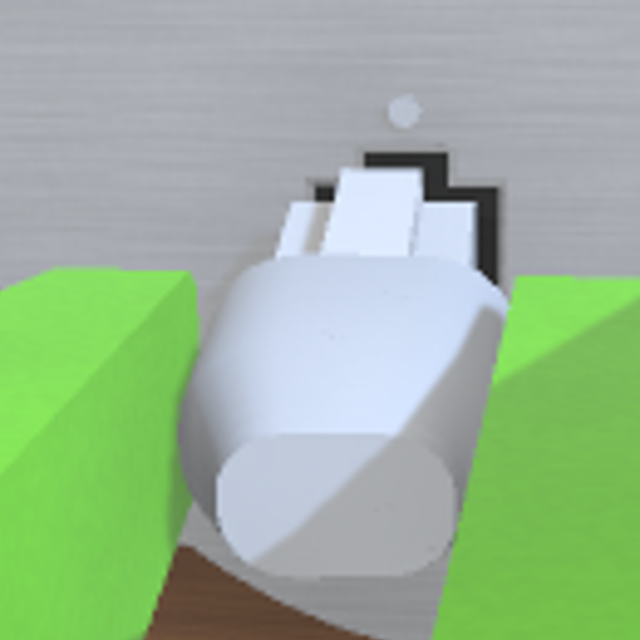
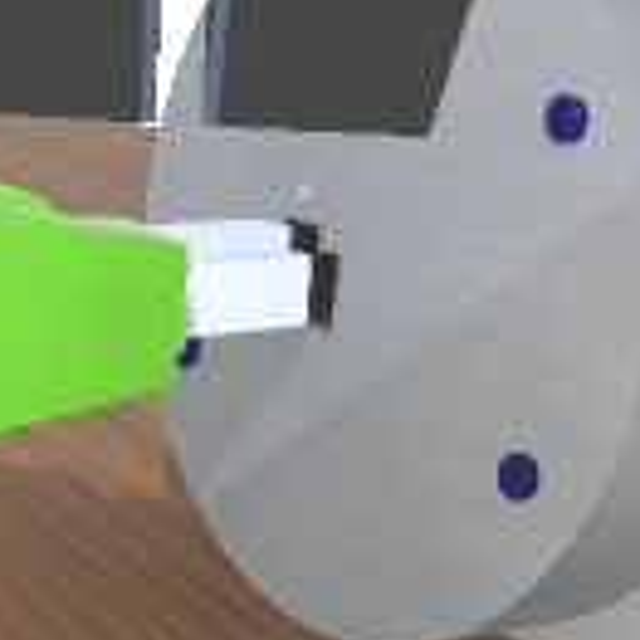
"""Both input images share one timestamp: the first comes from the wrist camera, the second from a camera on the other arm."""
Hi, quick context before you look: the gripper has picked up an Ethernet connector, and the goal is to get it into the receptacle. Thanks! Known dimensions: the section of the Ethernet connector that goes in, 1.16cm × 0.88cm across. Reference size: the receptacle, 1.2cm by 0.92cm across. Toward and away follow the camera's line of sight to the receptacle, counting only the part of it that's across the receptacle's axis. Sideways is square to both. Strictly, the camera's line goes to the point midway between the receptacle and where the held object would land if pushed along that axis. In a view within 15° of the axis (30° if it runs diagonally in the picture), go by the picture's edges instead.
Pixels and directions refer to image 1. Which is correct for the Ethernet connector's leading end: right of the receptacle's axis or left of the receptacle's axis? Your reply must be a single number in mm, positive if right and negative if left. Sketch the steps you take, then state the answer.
Leading end at (385, 246), receptacle at (407, 236)
Gap along the axis ≈ 2.0 mm
Pushed straight in, it lands at (389, 237)
Its miss has a component of 17.3 px left
Scale that way ≈ 15.32 px/mm
Offset = 17.3 / 15.32 = 1.1 mm
Answer: -1.1
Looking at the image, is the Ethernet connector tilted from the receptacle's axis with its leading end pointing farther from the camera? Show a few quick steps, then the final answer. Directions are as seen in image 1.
If it were straight, the Ethernet connector would be seen about 20° from end-on
It's seen about 24° from end-on
Its tail end leans 24 - 20 = 4° farther from the camera, so its leading end points closer to the camera
Answer: no
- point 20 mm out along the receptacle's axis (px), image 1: (371, 349)
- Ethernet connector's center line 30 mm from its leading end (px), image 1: (342, 475)
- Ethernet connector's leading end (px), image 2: (272, 279)
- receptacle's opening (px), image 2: (297, 281)
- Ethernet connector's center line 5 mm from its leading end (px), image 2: (230, 282)
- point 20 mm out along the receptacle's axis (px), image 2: (118, 278)
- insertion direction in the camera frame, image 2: [0.84, 0.12, 0.53]
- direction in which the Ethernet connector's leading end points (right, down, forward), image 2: [0.82, 0.05, 0.57]
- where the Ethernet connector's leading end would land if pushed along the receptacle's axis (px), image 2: (289, 279)
